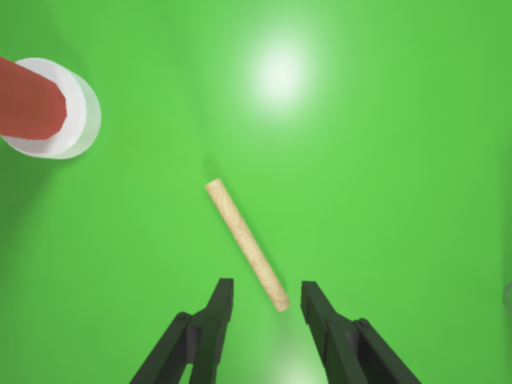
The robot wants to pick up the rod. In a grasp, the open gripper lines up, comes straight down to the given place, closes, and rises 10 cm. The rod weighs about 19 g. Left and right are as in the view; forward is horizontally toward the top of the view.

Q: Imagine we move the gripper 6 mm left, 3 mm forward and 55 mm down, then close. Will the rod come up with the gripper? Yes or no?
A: No

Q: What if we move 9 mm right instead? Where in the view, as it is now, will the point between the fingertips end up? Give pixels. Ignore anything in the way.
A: [279, 292]

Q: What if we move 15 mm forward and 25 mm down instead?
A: [266, 258]
